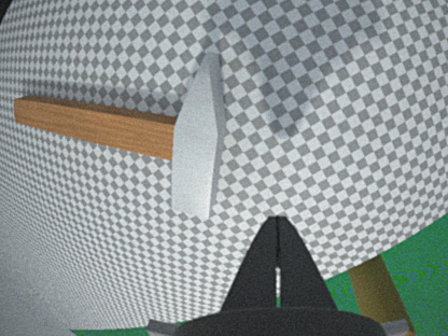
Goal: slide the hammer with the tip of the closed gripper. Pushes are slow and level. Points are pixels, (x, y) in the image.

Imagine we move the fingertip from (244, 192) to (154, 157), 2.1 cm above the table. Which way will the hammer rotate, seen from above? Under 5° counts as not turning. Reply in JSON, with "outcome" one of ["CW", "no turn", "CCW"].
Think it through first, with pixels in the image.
In the image, it goes mostly left.
The center of mass is at (182, 146). Projected to the push's height, it's at (179, 149).
The push's line passes below the center of mass.
Pushing left, below the center of mass, turns it clockwise.
Answer: {"outcome": "CW"}
